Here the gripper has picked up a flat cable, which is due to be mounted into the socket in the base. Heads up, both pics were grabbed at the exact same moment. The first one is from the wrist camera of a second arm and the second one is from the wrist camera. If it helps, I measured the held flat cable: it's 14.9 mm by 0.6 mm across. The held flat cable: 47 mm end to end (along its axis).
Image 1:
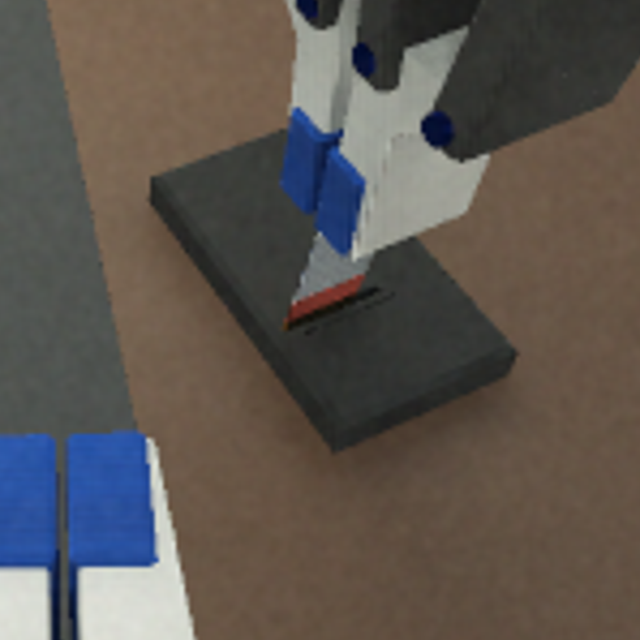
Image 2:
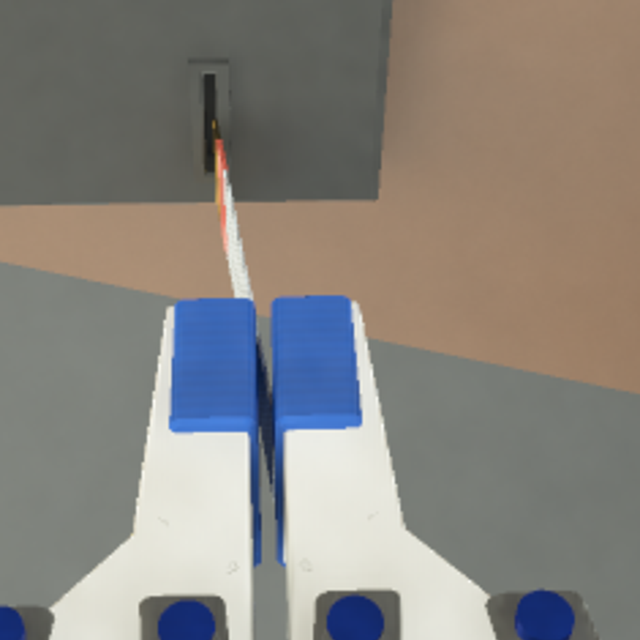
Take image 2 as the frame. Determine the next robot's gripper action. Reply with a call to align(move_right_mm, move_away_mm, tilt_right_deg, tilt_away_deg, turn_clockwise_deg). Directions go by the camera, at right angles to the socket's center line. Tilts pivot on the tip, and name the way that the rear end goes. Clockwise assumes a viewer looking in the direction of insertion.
align(-0.9, -6.2, -8, 1, 1)
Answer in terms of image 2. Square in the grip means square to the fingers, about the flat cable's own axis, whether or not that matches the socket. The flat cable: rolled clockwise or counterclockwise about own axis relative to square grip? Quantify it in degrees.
0.0°
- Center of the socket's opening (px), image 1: (343, 303)
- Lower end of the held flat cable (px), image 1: (317, 316)
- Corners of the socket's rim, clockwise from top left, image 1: (304, 315), (377, 285), (382, 291), (309, 321)
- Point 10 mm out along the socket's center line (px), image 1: (352, 267)
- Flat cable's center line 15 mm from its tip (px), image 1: (335, 270)
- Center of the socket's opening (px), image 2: (210, 126)
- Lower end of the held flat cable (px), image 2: (217, 165)
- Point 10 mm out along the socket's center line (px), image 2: (209, 177)
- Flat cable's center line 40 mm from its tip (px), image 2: (263, 402)
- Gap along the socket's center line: 0 mm
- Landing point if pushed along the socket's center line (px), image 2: (217, 163)
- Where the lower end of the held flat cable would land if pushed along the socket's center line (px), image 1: (317, 317)
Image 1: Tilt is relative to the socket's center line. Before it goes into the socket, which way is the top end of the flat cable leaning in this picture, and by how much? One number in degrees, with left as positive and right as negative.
-5.4°
